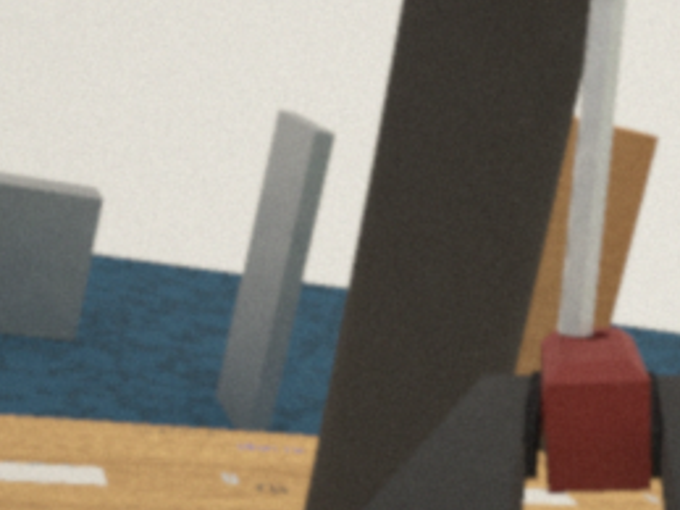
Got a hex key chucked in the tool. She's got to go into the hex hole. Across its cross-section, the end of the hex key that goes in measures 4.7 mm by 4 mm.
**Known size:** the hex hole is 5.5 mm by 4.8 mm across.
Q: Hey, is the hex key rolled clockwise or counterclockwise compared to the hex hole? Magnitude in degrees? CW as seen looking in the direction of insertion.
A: Unclear from this view: probably between 16 degrees clockwise and 19 degrees counterclockwise. A closer look or another angle would help.
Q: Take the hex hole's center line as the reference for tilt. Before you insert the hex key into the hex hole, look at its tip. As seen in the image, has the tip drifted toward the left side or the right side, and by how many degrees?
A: The left side, 6 degrees
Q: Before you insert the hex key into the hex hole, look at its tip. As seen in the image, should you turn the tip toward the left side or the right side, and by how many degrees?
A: The right side, 6 degrees
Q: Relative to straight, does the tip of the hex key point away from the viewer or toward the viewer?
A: toward
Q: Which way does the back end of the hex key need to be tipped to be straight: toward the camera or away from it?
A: The back end needs to be tipped toward the camera.
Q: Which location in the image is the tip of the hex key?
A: (574, 334)
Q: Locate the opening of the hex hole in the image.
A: (591, 335)
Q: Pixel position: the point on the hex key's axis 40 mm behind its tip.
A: (605, 27)
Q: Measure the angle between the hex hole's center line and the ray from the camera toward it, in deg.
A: 76 degrees
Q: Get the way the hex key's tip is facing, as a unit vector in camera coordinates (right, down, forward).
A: [-0.10, 0.99, 0.10]
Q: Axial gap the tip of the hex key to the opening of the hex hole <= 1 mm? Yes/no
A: Yes
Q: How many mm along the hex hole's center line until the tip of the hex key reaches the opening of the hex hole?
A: 0.4 mm
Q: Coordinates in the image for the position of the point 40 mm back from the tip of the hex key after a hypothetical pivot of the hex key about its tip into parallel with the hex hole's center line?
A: (570, 25)
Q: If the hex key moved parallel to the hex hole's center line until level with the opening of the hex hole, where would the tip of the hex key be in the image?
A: (574, 337)
